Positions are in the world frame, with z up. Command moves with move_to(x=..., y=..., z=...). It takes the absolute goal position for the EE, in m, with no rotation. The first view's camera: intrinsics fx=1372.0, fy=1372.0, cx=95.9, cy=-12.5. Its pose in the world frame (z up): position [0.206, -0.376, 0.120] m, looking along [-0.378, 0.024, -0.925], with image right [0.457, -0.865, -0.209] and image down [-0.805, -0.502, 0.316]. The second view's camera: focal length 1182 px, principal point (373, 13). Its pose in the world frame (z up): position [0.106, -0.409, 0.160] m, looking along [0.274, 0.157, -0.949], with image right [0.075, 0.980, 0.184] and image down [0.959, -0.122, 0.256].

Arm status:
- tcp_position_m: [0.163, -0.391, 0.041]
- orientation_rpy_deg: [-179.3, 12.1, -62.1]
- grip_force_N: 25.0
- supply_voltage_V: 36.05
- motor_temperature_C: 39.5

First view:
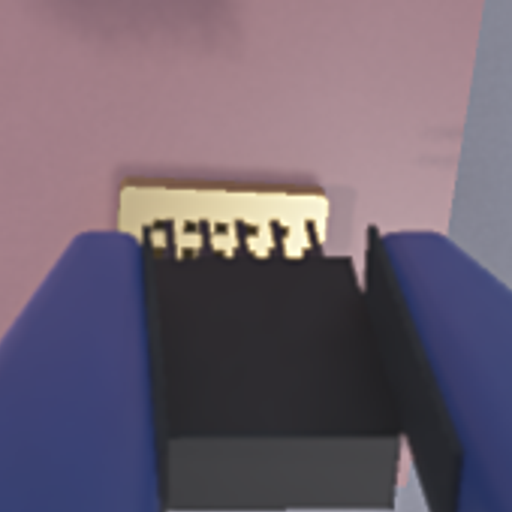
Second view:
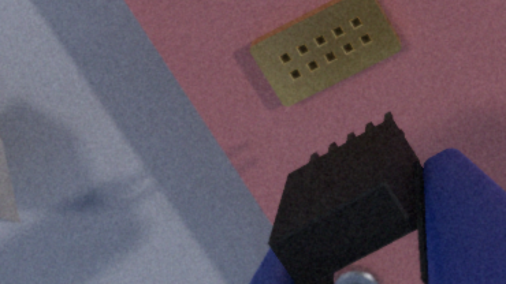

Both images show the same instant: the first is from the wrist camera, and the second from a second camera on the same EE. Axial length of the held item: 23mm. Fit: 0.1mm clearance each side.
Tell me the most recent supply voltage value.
36.05 V

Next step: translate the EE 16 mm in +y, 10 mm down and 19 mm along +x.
move_to(x=0.182, y=-0.375, z=0.031)

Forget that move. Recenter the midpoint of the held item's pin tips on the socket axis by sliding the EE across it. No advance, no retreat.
move_to(x=0.156, y=-0.395, z=0.041)
